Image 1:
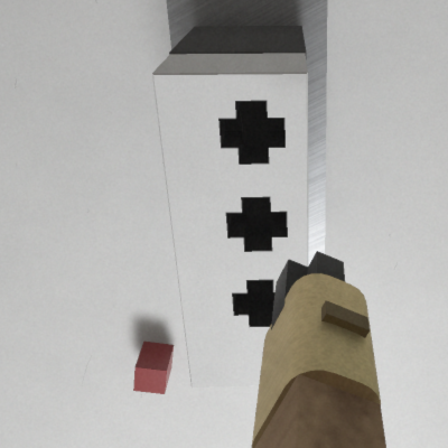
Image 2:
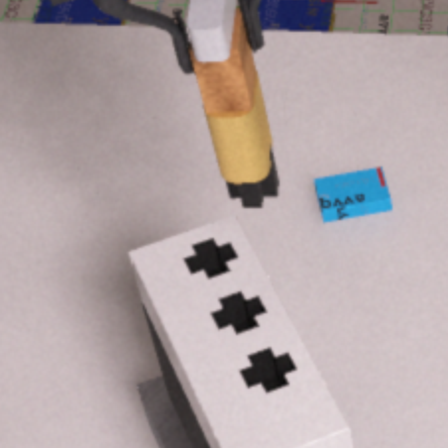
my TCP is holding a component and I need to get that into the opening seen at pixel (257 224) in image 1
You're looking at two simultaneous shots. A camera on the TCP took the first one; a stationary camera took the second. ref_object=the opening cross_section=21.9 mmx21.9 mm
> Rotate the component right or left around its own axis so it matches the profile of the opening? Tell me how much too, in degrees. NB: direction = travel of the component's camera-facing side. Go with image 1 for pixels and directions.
25° left

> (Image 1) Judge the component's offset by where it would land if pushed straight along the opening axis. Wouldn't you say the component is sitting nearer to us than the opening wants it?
Yes

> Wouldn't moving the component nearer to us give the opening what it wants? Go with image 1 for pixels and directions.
No

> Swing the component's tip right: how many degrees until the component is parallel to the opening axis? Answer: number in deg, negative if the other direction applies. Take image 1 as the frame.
-2

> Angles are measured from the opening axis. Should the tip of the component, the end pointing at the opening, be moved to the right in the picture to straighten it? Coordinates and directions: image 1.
No

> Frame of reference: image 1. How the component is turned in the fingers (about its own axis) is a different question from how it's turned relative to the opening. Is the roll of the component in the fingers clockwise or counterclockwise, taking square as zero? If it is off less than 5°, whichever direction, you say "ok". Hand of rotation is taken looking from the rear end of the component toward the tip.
Clockwise

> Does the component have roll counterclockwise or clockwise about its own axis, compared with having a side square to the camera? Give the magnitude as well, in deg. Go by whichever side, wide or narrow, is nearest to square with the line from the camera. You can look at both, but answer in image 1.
26° clockwise

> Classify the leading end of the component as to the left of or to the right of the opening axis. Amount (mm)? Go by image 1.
18.0 mm right

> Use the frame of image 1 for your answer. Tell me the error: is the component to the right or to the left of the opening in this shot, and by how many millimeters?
To the right, 18.0 millimeters
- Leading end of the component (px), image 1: [314, 282]
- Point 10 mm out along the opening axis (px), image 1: [255, 237]
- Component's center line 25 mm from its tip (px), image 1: [314, 338]
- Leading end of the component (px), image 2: [254, 191]
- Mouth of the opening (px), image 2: [238, 312]
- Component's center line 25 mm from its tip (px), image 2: [244, 146]
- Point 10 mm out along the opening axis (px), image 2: [235, 297]
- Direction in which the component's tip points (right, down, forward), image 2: [0.04, 0.57, 0.82]
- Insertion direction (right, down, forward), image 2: [0.00, 0.59, 0.81]
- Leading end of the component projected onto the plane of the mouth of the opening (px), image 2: [271, 282]
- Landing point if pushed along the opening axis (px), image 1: [307, 200]

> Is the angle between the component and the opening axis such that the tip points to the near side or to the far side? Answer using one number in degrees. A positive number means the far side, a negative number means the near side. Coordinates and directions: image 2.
1

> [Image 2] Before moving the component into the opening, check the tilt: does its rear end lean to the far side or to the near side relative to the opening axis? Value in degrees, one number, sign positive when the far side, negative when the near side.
-1

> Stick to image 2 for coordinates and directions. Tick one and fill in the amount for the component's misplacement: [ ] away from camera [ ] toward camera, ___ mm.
Away from camera, 13.0 mm

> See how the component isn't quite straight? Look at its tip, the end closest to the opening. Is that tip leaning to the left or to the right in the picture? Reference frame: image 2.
Right
